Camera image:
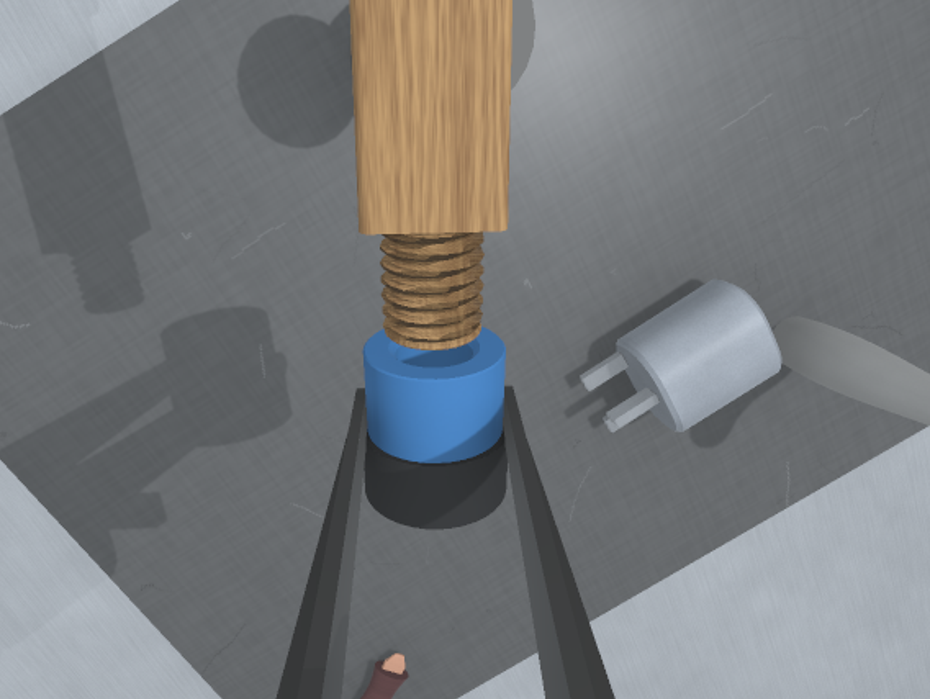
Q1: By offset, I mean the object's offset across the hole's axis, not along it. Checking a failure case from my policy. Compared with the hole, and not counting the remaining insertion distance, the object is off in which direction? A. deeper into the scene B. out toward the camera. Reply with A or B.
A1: B

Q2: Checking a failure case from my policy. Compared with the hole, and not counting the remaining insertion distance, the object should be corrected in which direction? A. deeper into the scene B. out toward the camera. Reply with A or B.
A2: A
